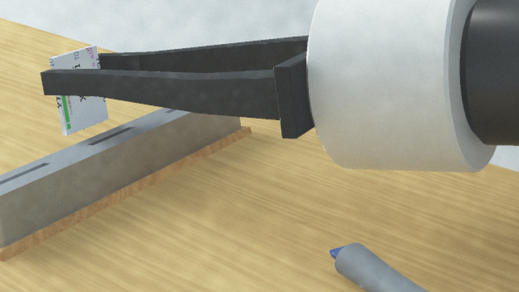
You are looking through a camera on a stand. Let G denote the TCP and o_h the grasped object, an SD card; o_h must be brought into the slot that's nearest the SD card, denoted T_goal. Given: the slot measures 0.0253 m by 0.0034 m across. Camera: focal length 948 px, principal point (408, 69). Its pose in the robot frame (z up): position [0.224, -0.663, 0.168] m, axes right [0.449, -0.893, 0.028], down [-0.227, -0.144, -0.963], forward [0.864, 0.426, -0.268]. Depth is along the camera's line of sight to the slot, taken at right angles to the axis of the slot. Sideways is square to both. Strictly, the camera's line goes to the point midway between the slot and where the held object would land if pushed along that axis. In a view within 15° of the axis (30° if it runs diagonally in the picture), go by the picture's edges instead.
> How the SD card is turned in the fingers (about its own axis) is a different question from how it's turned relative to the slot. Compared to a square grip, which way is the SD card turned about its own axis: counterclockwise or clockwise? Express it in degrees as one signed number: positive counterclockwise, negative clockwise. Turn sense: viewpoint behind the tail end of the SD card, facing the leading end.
-4

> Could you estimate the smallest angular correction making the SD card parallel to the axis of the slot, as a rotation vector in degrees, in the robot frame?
[0, 0, 0]

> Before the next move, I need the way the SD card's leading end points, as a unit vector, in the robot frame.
[0.00, -0.13, -0.99]

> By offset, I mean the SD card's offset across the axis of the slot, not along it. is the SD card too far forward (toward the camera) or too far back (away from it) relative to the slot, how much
too far back, 8.8 mm

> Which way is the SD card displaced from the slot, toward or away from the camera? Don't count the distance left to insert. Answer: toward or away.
away

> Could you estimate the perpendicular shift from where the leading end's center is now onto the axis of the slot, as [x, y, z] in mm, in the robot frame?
[0.7, -12.6, 1.7]

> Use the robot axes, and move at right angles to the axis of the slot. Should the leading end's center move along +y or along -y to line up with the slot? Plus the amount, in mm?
12.6 mm -y

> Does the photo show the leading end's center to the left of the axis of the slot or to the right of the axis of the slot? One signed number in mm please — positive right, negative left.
-9.2

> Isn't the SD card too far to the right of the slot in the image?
No
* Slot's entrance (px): (111, 135)
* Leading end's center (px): (86, 127)
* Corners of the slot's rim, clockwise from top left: (86, 145), (129, 126), (136, 127), (93, 145)
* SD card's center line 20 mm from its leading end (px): (78, 80)
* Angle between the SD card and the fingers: 90°
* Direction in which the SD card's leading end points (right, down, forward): [0.09, 0.97, 0.21]
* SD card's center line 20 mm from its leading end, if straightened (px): (78, 80)
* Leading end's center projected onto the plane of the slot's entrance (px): (87, 134)
